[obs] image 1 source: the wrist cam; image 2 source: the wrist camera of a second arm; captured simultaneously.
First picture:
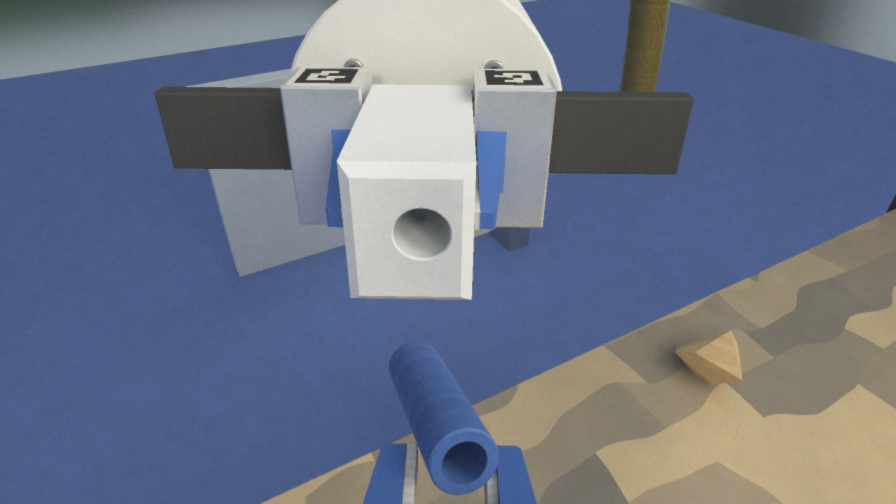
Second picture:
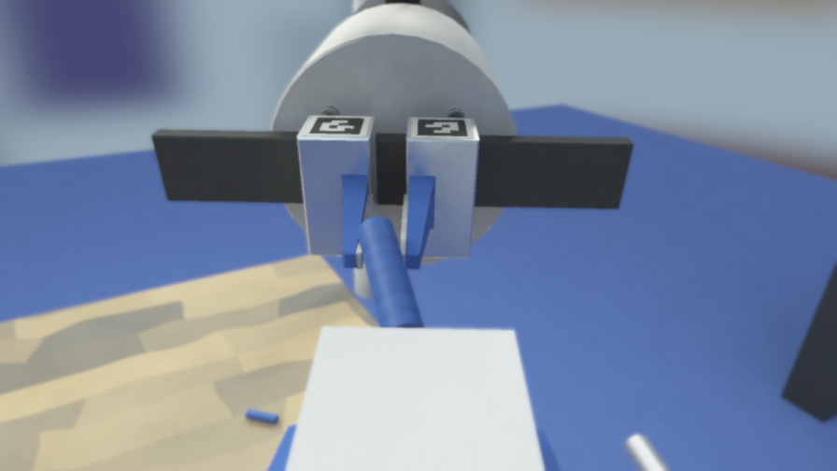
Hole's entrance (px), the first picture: (421, 234)
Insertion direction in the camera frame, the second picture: [-0.01, 0.51, -0.86]
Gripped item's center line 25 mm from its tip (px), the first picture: (462, 458)
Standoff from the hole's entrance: 22.1 mm
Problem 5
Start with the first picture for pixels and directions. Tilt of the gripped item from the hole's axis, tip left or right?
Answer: Left
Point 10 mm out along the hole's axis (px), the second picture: (402, 340)
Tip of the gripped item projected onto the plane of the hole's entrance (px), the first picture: (422, 280)
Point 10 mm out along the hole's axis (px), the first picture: (418, 266)
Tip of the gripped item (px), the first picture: (414, 365)
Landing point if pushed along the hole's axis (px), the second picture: (399, 438)
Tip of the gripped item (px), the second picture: (404, 335)
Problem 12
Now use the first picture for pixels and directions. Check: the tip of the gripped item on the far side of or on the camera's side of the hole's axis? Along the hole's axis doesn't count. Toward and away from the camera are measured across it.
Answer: Far side
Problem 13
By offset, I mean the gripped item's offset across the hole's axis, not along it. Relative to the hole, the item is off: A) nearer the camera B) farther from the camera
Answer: B
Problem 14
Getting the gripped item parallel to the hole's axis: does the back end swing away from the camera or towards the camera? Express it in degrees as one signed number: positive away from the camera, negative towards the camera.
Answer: 21
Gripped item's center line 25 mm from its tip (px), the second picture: (376, 231)
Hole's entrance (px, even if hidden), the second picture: (399, 390)
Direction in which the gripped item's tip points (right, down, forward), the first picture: [-0.26, -0.20, 0.94]
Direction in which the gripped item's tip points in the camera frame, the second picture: [0.25, 0.74, -0.62]
